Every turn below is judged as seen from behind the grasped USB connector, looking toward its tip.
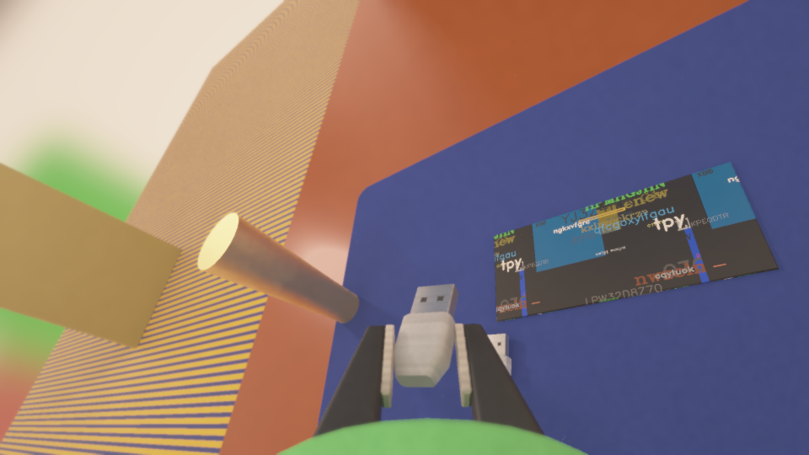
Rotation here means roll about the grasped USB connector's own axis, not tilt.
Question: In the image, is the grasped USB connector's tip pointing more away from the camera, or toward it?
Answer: Away
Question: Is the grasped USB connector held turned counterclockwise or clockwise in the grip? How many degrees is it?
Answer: 20° counterclockwise
